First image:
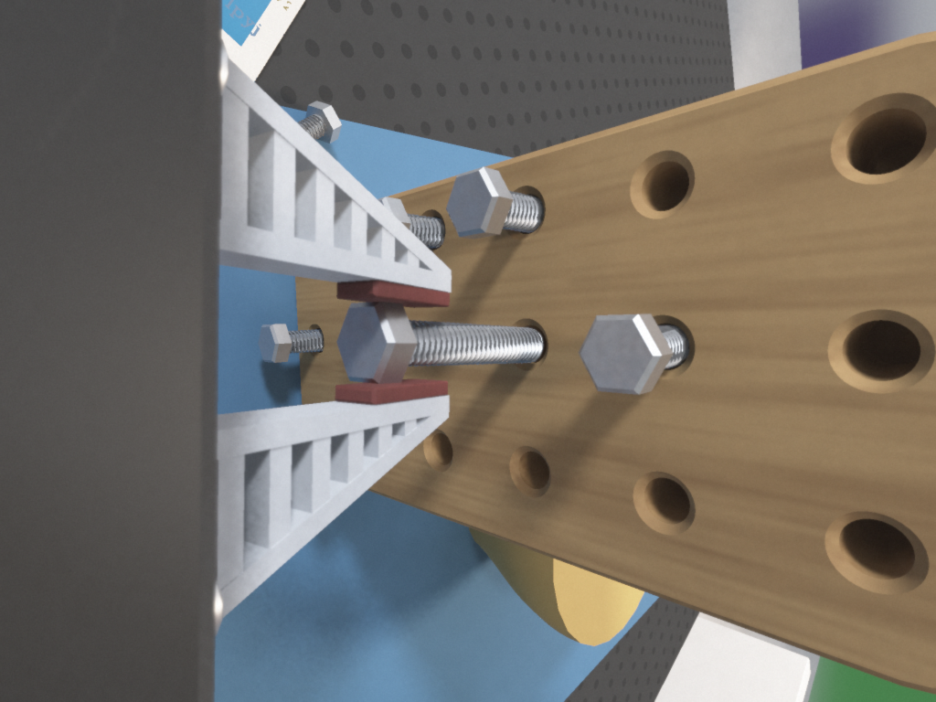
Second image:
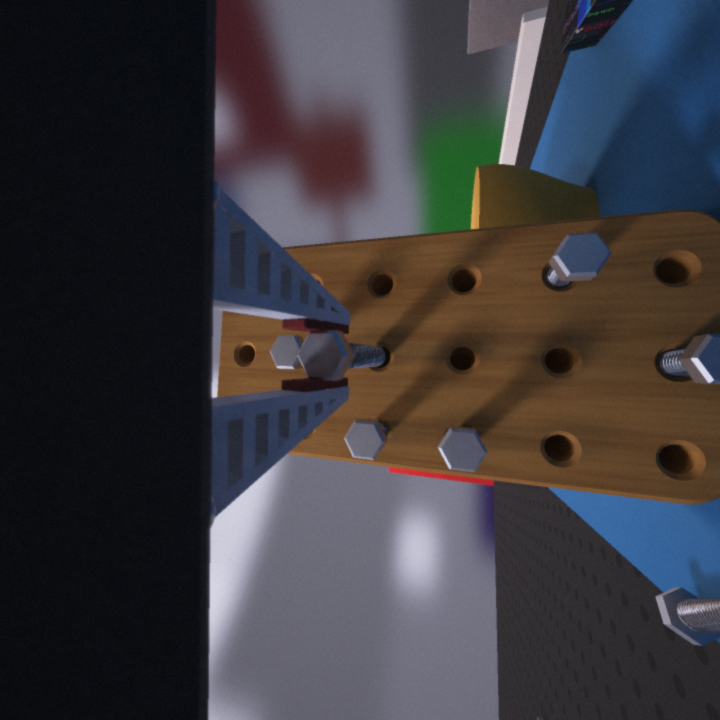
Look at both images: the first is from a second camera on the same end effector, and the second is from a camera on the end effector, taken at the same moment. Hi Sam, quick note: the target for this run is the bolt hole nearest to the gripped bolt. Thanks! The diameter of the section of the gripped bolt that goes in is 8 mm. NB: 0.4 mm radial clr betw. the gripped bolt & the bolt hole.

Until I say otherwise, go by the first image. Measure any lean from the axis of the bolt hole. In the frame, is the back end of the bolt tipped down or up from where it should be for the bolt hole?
up
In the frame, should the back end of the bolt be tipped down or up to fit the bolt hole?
down
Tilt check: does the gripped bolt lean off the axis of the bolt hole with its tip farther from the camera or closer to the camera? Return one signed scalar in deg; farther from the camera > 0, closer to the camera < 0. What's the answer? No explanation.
4
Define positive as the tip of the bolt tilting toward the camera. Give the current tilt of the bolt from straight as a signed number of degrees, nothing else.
-4
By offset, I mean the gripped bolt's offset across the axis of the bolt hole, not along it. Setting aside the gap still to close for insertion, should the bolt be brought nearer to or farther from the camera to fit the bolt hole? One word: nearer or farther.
farther
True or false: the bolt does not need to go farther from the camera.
False
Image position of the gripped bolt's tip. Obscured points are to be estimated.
(529, 345)
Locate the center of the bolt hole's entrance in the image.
(526, 344)
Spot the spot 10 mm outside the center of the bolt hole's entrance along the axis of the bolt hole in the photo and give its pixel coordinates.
(497, 347)
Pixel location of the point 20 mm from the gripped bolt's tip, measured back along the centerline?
(471, 344)
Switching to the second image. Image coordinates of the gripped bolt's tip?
(376, 356)
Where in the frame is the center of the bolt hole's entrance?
(378, 356)
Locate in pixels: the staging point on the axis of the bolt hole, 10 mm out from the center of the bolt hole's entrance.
(372, 354)
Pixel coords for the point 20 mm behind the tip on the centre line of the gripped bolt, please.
(357, 355)
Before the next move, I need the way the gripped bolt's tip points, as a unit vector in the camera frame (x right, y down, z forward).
[0.35, -0.01, 0.94]
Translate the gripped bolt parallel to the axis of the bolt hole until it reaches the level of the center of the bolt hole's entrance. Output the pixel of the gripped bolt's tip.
(376, 356)
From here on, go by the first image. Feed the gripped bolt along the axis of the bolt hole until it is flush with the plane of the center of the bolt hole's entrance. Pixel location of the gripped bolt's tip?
(530, 345)
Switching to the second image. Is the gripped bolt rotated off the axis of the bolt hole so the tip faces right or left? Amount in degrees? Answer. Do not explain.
4 deg right
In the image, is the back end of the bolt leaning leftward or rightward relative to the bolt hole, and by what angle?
Leftward, 4°
